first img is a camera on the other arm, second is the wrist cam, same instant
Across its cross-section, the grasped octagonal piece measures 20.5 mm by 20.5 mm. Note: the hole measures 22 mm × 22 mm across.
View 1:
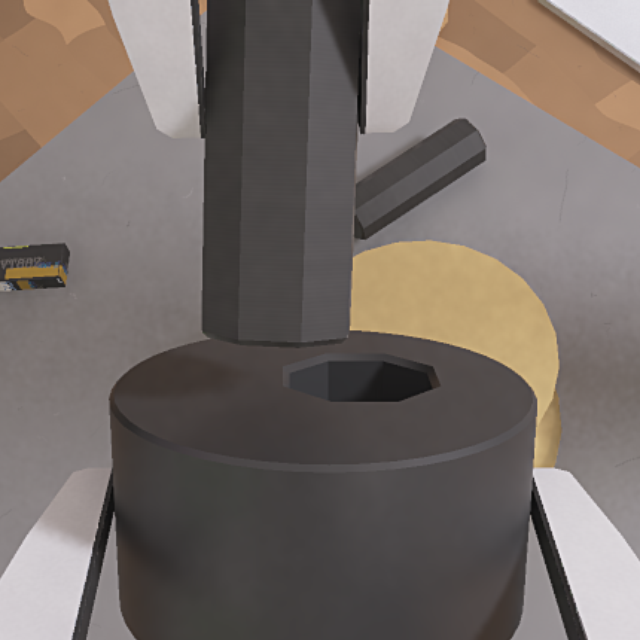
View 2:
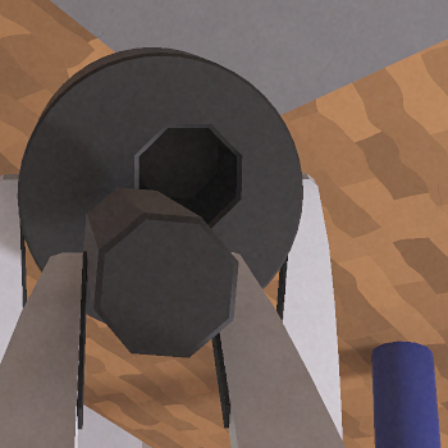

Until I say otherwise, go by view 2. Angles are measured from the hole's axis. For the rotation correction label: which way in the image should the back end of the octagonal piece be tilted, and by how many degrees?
Left, 2°
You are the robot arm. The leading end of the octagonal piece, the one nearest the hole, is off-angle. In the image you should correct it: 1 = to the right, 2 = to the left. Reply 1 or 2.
1
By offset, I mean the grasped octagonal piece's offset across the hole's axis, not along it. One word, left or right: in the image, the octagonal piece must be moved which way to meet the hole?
right
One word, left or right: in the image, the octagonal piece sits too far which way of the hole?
left
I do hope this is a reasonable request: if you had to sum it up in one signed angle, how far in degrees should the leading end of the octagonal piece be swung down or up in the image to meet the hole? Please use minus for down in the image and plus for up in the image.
+7°
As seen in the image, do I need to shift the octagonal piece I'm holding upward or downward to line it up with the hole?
upward
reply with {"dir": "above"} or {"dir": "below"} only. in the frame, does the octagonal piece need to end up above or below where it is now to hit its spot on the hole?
{"dir": "above"}
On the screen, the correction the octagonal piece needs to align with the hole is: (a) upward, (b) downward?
(a) upward
